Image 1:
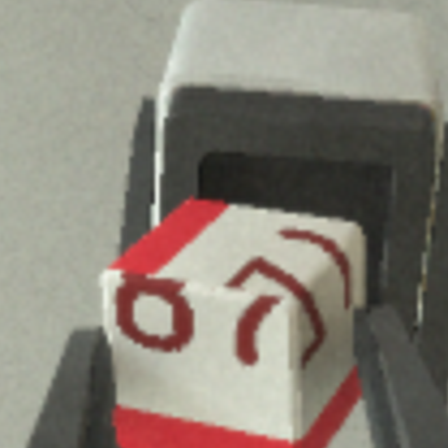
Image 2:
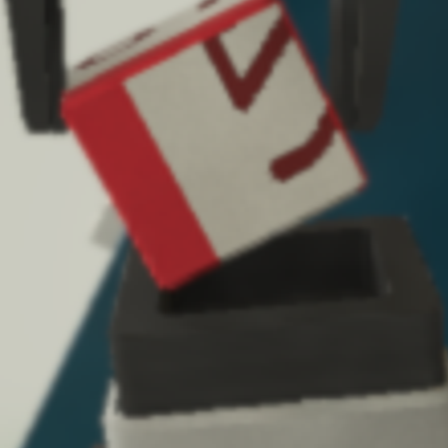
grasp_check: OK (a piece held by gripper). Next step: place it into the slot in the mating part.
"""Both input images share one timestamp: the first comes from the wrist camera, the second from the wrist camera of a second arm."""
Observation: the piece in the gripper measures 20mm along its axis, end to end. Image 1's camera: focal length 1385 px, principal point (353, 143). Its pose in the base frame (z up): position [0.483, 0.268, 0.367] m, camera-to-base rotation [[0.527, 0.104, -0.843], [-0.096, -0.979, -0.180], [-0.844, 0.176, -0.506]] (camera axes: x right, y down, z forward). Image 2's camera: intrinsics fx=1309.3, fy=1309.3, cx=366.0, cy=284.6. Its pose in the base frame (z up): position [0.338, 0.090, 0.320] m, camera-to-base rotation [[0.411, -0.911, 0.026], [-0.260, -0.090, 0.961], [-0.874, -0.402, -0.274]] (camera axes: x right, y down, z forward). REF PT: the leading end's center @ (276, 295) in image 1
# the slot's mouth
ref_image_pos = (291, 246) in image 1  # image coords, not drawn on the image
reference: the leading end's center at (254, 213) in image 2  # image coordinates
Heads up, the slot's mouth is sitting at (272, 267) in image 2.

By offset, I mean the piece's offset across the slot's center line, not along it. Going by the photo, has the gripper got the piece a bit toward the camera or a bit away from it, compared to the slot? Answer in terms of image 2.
A bit toward the camera, 3 mm.
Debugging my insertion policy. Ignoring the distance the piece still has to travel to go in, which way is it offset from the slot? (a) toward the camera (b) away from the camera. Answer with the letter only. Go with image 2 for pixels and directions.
a
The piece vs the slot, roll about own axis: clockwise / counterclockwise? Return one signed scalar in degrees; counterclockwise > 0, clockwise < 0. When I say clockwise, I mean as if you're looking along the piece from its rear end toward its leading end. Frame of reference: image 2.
7
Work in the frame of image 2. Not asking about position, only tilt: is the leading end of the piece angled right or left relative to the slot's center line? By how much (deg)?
right, 22°
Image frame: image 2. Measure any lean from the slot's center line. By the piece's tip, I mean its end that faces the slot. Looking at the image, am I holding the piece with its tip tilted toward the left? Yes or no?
No
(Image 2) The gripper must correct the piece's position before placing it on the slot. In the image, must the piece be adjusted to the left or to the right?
To the right
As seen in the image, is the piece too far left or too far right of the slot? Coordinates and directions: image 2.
Too far left
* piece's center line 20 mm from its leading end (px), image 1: (199, 381)
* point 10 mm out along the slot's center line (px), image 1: (289, 288)
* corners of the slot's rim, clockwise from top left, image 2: (167, 243), (371, 226), (394, 295), (155, 317)
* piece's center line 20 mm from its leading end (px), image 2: (161, 36)
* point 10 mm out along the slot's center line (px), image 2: (264, 177)
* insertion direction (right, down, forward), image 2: [0.06, 0.94, 0.34]
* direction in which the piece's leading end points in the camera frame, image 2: [0.42, 0.84, 0.35]
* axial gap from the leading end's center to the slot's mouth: 0.007 m
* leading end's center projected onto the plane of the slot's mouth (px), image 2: (260, 277)
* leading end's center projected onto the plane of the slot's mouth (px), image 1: (278, 266)
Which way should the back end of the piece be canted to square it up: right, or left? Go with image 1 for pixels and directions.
It should be canted right.
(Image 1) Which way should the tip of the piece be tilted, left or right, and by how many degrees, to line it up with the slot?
Left, 22 degrees
